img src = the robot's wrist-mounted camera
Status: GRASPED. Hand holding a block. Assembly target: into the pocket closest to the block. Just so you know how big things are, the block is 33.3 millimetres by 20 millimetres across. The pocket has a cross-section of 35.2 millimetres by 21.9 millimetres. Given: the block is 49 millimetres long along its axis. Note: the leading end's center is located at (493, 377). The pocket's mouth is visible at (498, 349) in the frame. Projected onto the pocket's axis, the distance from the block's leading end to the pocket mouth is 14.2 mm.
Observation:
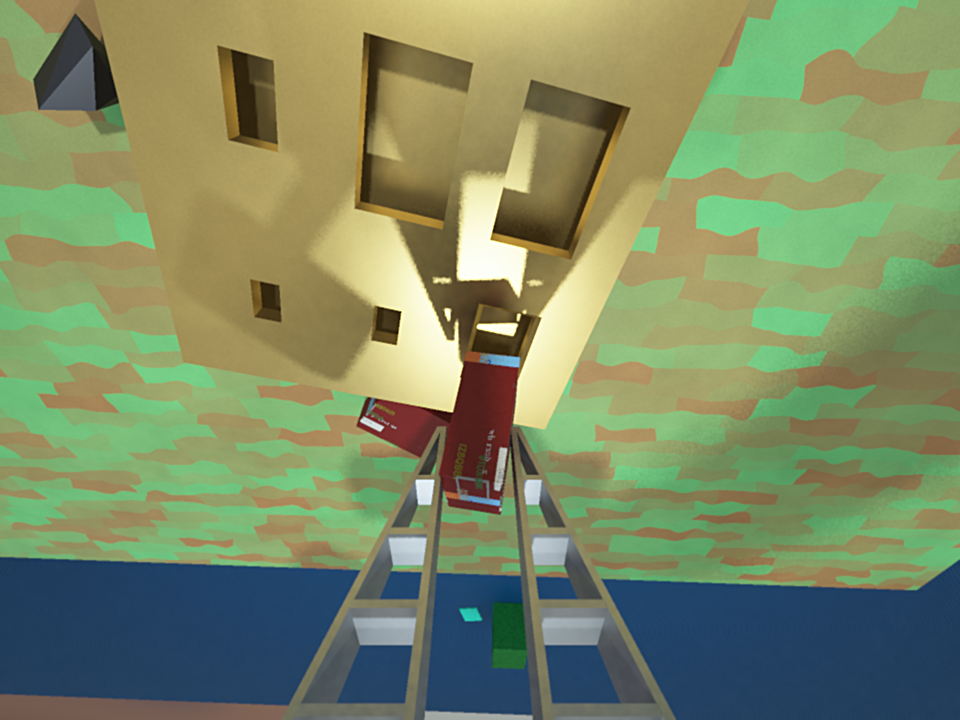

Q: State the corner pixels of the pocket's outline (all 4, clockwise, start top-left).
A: (483, 308), (536, 320), (512, 384), (464, 375)

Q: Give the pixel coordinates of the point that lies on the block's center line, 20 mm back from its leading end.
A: (485, 421)

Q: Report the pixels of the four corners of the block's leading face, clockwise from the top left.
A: (468, 351), (518, 357), (515, 400), (472, 394)

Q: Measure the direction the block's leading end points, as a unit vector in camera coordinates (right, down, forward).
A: [0.17, -0.81, 0.56]

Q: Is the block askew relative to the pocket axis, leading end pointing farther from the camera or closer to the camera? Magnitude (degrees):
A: 17° closer

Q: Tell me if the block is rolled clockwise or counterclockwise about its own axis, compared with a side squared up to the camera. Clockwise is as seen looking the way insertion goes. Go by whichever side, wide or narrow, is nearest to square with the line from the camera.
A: counterclockwise

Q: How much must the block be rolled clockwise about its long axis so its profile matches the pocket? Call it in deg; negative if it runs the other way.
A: 13

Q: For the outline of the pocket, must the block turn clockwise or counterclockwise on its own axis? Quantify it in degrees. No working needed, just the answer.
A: 13° clockwise

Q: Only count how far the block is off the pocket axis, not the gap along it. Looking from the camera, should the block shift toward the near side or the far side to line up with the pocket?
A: Near side
